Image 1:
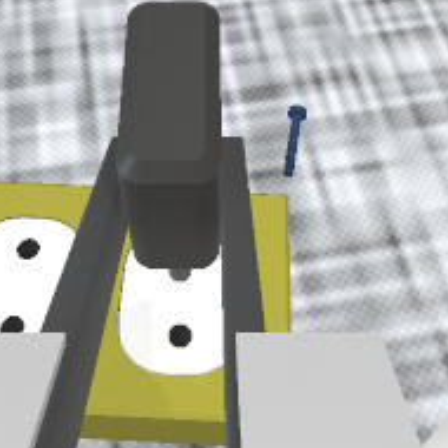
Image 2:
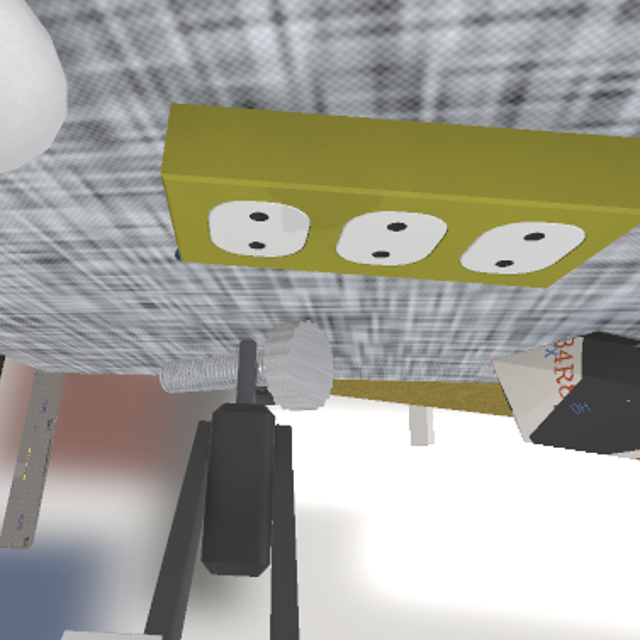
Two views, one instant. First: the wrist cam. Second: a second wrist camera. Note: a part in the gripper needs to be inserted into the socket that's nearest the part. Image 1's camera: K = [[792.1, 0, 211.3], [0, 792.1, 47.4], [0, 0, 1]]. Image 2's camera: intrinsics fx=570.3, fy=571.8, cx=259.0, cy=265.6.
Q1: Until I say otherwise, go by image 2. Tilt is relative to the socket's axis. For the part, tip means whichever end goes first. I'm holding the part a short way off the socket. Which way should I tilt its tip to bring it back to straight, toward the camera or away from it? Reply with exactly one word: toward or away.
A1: toward
